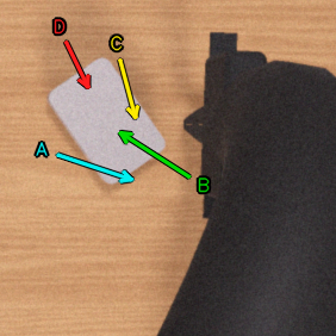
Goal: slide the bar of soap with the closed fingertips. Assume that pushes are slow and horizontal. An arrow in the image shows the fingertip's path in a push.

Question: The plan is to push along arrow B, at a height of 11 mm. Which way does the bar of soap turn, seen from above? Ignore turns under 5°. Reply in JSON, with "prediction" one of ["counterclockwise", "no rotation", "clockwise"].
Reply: {"prediction": "no rotation"}
